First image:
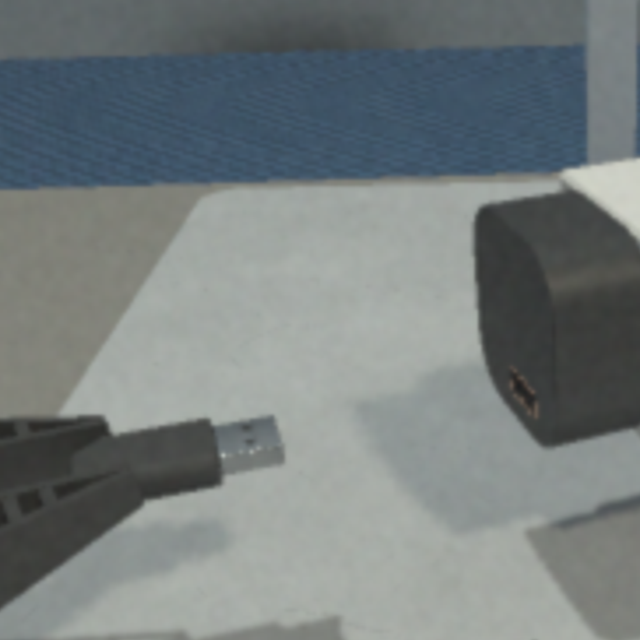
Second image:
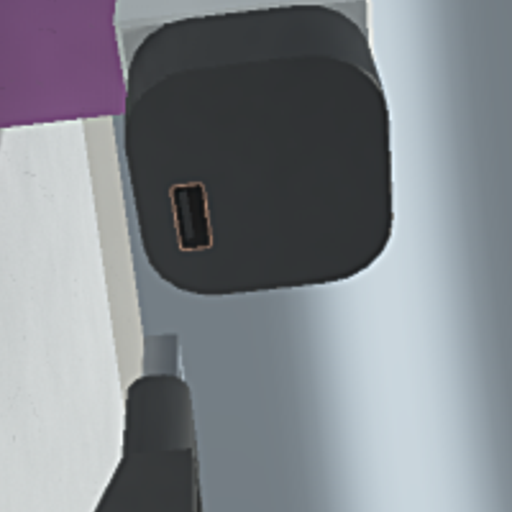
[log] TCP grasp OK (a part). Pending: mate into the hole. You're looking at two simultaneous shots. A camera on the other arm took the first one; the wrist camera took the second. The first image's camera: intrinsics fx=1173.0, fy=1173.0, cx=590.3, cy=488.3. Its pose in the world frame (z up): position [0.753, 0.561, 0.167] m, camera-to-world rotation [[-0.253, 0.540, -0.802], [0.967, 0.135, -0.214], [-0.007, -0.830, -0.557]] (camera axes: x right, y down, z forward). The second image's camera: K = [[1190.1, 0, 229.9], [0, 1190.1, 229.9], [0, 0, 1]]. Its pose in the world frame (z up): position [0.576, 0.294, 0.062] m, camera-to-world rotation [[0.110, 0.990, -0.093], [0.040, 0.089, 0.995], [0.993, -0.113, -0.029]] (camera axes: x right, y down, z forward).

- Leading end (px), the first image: (280, 439)
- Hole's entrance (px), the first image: (523, 392)
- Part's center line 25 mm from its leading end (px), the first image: (147, 464)
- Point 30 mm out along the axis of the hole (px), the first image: (380, 423)
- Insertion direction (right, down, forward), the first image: [0.91, -0.23, 0.34]
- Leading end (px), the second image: (166, 371)
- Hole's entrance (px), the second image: (191, 217)
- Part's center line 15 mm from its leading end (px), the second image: (163, 445)
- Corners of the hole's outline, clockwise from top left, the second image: (171, 187), (201, 184), (210, 245), (181, 249)
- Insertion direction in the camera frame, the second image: [-0.04, -0.55, 0.83]
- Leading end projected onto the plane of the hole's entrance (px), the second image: (168, 180)
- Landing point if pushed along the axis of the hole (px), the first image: (510, 388)
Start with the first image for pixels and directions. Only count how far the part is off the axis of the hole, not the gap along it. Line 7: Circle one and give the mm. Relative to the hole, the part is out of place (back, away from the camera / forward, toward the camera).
Back, away from the camera, 8 mm
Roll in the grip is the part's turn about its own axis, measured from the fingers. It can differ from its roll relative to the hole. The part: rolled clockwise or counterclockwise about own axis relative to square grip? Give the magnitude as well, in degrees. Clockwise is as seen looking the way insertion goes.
Clockwise, 4 degrees
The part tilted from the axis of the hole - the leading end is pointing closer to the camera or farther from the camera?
Closer
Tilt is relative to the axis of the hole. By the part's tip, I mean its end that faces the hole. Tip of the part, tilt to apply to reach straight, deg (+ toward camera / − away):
-4°
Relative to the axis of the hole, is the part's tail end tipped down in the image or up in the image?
Up
